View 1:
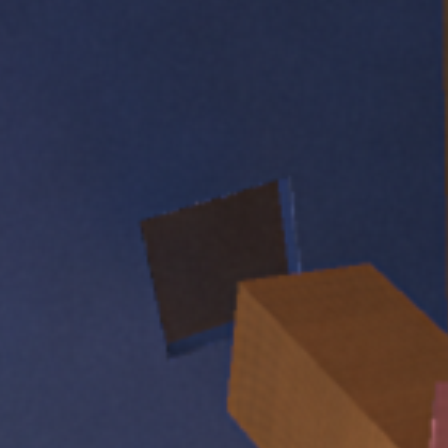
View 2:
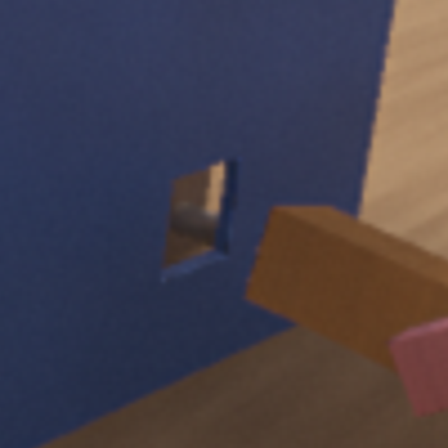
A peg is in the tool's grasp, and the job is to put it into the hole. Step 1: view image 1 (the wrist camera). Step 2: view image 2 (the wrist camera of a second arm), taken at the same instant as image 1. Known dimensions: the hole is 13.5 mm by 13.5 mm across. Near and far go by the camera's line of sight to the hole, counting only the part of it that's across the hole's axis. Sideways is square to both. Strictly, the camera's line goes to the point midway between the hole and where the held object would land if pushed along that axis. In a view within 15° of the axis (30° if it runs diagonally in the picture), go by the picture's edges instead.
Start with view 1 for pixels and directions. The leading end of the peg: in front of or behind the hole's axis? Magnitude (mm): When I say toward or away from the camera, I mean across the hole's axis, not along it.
1 mm in front
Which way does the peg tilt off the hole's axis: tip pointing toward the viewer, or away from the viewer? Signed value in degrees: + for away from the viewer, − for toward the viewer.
-3
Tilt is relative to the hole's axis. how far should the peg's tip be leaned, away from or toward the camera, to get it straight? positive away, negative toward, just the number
+3°
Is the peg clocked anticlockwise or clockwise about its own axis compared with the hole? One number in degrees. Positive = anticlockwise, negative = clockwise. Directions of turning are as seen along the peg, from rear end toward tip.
-12
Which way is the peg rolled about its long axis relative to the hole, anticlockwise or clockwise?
clockwise
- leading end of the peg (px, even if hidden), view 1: (294, 333)
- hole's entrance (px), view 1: (228, 270)
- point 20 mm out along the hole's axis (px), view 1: (343, 386)
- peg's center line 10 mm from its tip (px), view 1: (359, 400)
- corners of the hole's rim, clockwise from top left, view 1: (141, 222), (288, 178), (303, 311), (170, 358)
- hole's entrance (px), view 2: (201, 219)
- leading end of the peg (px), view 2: (283, 249)
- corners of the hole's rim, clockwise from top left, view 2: (174, 180), (240, 158), (226, 255), (161, 281)
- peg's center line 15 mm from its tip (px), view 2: (380, 295)
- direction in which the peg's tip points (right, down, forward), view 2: [-0.78, -0.43, 0.46]
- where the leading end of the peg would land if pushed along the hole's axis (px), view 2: (203, 217)
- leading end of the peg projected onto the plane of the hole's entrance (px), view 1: (226, 265)
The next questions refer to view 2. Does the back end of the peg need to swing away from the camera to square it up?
Yes
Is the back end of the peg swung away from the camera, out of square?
No
